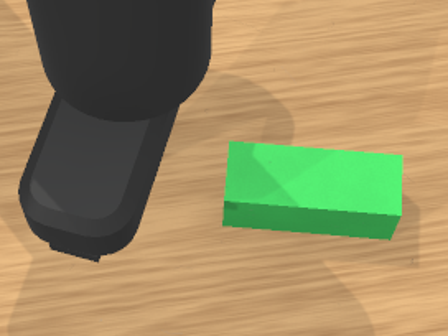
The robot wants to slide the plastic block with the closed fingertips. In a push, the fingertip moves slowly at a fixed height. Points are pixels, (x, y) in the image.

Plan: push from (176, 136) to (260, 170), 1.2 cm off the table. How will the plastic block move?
It slides along with almost no turn.

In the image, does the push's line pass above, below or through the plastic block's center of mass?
Through it

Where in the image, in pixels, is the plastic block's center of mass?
(310, 191)

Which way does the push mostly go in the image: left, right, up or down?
right
